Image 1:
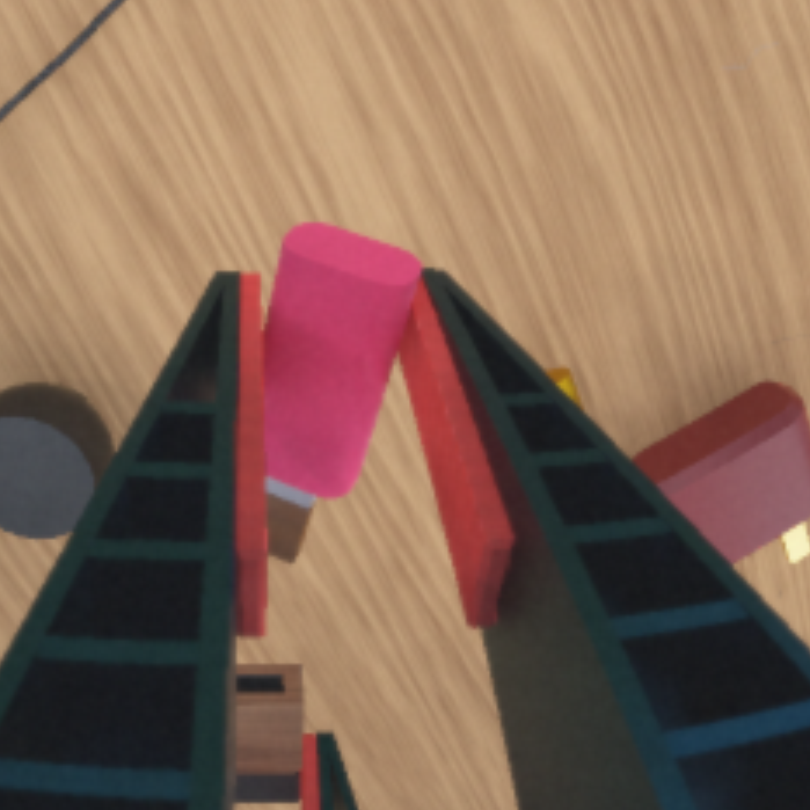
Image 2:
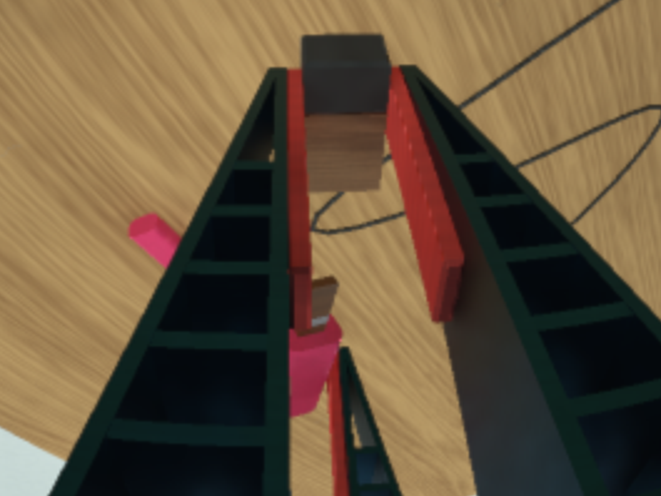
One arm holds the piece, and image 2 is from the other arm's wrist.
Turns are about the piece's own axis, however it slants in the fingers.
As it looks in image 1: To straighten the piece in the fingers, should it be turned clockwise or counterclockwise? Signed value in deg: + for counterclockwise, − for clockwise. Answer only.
24.0
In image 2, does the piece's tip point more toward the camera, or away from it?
toward
